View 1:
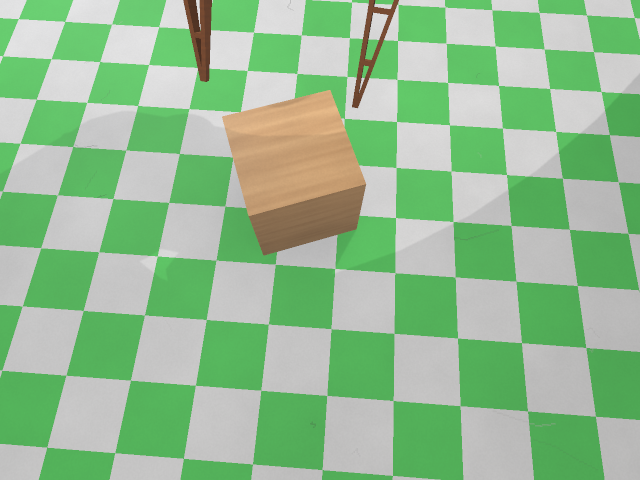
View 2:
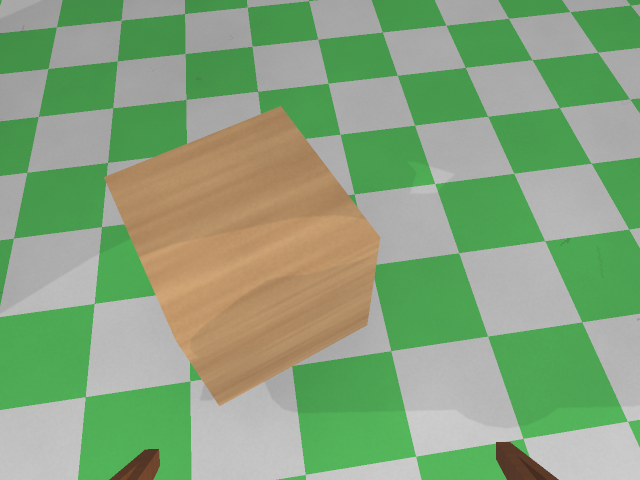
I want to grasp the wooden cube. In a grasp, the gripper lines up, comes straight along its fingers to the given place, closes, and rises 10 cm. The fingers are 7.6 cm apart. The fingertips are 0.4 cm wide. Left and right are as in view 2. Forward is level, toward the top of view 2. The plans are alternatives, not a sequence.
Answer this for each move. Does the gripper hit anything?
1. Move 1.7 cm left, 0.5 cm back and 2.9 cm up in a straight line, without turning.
No
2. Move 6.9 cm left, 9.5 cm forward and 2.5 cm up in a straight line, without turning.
Yes
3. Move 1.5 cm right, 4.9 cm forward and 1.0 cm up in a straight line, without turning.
Yes
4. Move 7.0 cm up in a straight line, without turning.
No
